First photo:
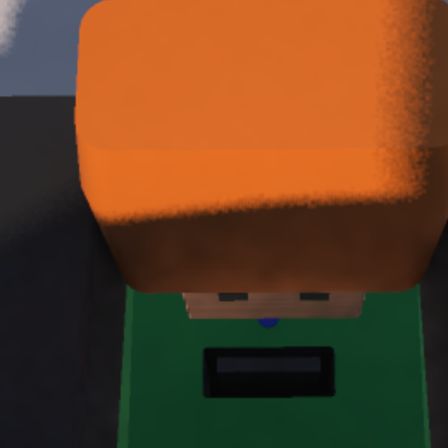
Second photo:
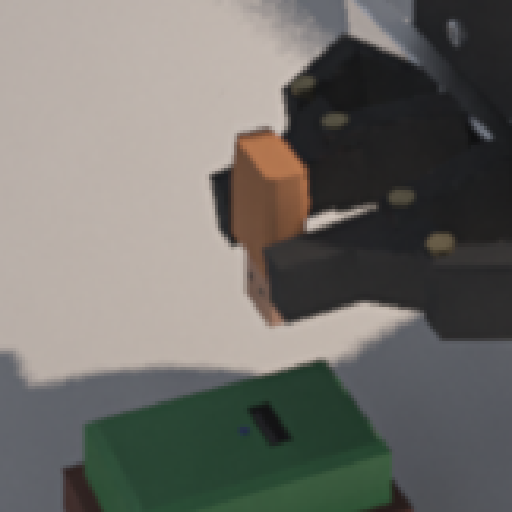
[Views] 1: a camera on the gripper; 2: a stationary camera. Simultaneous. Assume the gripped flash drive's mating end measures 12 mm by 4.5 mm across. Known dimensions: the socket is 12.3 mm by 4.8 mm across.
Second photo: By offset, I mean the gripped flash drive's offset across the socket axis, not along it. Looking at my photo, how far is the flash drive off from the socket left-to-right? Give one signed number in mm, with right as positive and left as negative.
-0.6 mm
